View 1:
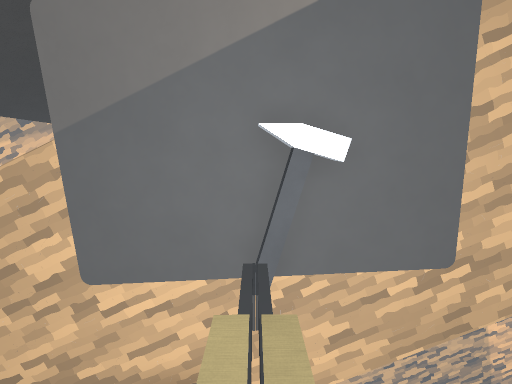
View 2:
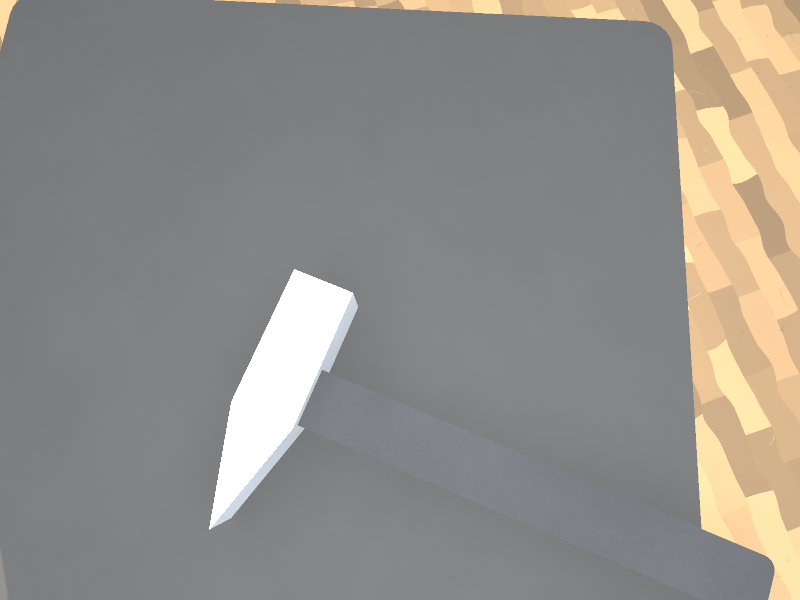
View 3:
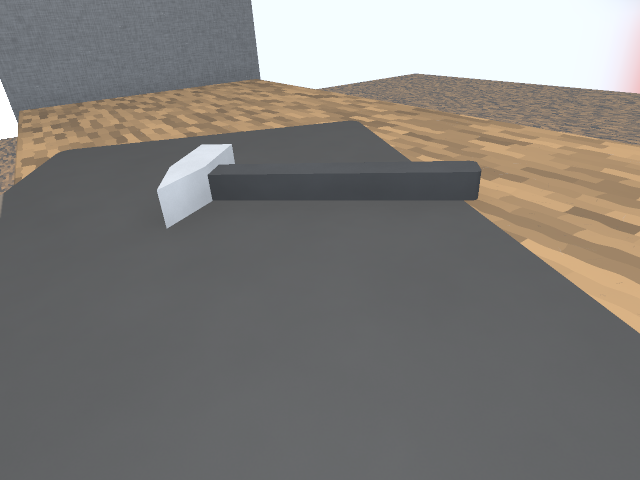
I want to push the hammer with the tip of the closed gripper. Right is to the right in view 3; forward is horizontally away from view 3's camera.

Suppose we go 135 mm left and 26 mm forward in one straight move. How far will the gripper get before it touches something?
All the way
